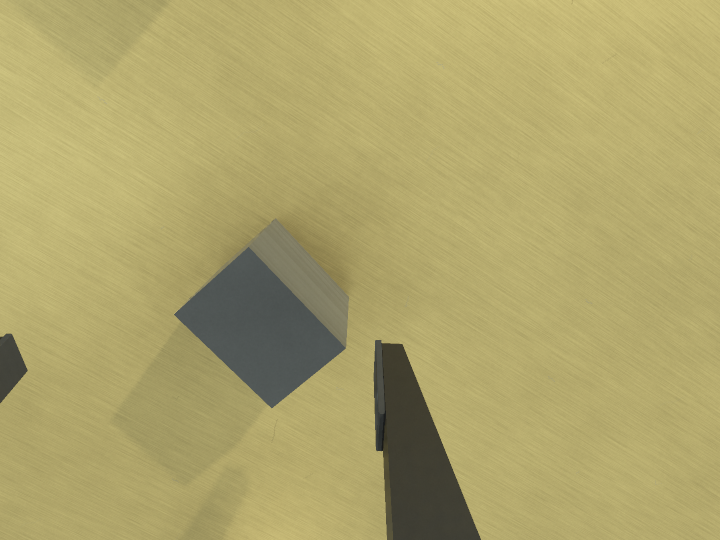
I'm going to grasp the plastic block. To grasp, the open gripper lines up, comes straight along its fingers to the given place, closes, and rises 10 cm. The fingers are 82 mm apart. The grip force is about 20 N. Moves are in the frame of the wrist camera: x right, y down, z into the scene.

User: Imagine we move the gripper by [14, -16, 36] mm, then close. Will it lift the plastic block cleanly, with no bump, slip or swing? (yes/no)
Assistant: yes
